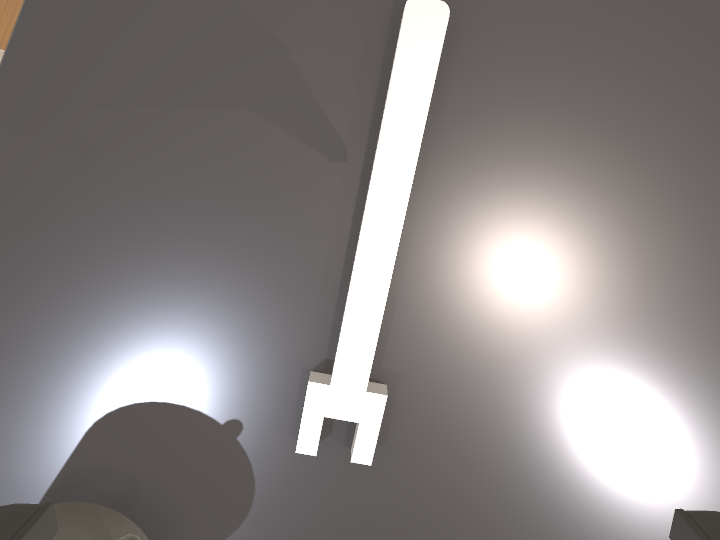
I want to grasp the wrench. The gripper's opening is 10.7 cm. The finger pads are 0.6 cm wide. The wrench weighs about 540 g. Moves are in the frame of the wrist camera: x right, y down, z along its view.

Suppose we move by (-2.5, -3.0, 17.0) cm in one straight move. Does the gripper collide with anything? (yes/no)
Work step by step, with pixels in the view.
Path of the gripper's tip: (362, 518) to (314, 296)
Height above the table: 18.1 cm to 1.0 cm
Nothing is in the way.
Answer: no

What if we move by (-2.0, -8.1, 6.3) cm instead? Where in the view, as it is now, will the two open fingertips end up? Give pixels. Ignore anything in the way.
(120, 147) and (469, 148)

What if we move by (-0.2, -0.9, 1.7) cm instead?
(99, 430) and (608, 435)
